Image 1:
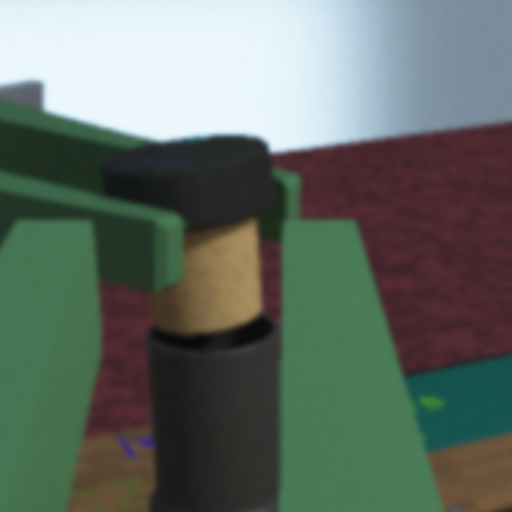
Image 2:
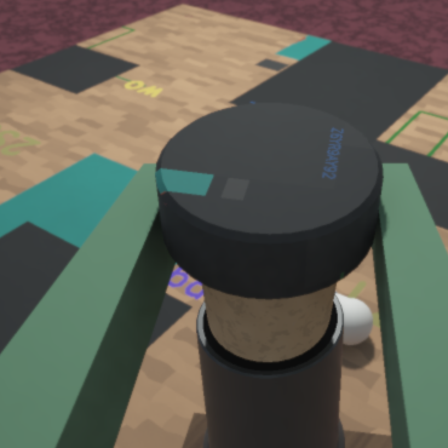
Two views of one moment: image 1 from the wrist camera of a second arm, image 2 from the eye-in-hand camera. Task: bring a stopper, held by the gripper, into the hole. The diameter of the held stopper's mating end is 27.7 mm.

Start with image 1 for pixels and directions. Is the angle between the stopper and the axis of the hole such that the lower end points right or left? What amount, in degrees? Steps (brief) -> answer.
Lower end at (207, 313)
30 mm back along its center line: (189, 188)
If it were straight, that would be at (201, 188)
The difference has a component of 11.3 px left
At about 4.42 px/mm, that's 11.3 / 4.42 = 2.6 mm
Its rear end leans asin(2.6 / 30) = 5° that way, so its lower end points right
Answer: right, 5°
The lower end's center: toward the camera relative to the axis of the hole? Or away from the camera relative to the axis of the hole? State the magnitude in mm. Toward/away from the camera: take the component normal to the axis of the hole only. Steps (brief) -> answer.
Image 1: lower end at (207, 313), hole at (213, 329)
Image 2: lower end at (269, 309), hole at (270, 316)
Let g be the gap along the axis, d the offset away from image 1's camera, and s the offset to the right in image 1
s ≈ -1.1 mm
In image 1 it looks 3.6 mm out along the axis: 0.94 g + 0.35 d = 3.6
In image 2 it looks -0.2 mm across the axis (right is positive): -0.83 d - 0.56 s = -0.2
Solving: g = 3.5 mm, d = 1.0 mm
Answer: away, 1.0 mm
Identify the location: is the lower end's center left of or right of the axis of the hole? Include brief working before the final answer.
Lower end at (207, 313), hole at (213, 329)
Gap along the axis ≈ 3.5 mm
Pushed straight in, it lands at (208, 327)
Its miss has a component of 4.9 px left
Scale that way ≈ 4.31 px/mm
Offset = 4.9 / 4.31 = 1.1 mm
Answer: left
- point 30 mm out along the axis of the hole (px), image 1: (207, 204)
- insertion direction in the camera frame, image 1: [0.03, 0.97, 0.24]
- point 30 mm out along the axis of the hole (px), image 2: (267, 200)
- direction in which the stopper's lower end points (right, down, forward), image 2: [-0.06, 0.81, 0.58]
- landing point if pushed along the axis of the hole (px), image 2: (269, 321)
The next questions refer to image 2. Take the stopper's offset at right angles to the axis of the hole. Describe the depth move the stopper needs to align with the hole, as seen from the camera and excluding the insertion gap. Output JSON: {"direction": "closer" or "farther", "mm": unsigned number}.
{"direction": "farther", "mm": 1.5}
